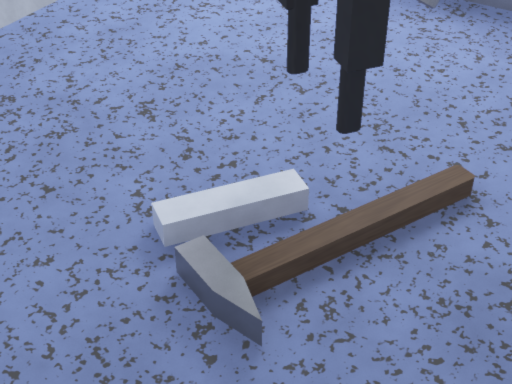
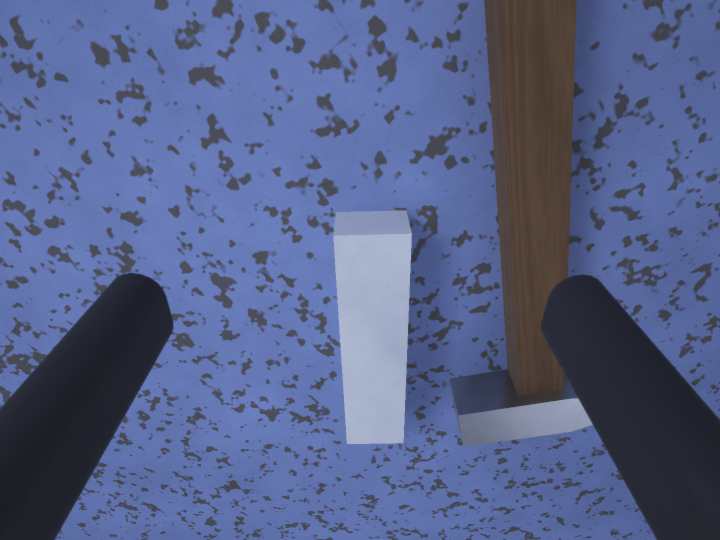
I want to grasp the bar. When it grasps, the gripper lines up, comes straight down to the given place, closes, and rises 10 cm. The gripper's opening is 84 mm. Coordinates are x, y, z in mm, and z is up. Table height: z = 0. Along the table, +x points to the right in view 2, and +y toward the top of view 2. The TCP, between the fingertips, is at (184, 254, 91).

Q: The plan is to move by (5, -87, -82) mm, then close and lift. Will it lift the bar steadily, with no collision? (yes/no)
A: yes

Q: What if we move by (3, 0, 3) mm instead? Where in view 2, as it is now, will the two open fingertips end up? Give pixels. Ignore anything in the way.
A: (181, 312) and (561, 314)

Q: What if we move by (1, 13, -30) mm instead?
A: (206, 202) and (517, 204)

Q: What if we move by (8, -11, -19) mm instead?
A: (234, 296) and (538, 297)

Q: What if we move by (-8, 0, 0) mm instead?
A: (136, 306) and (508, 307)

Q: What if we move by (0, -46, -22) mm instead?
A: (228, 379) and (487, 380)

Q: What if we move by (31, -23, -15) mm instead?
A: (319, 339) and (615, 340)

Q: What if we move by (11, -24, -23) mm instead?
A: (256, 325) and (536, 326)
